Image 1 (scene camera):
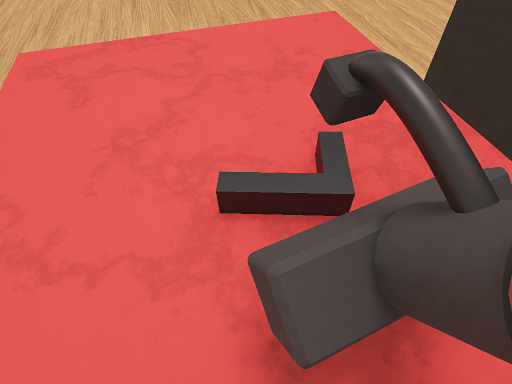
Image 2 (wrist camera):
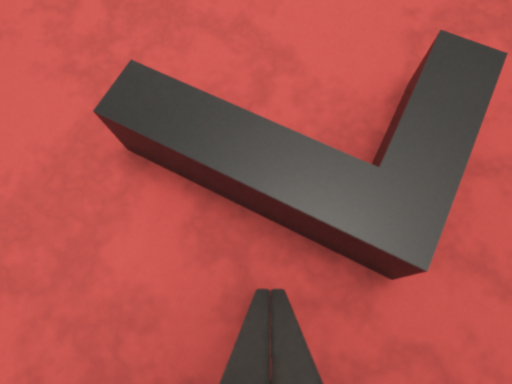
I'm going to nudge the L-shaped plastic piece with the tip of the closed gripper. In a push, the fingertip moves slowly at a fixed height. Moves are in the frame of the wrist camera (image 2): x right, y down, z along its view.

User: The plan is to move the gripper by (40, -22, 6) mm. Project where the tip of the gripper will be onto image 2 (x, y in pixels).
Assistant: (384, 230)

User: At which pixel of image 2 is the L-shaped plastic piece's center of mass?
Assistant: (318, 156)

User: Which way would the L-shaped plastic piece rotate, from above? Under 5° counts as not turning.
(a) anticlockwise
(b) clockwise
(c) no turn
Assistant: a
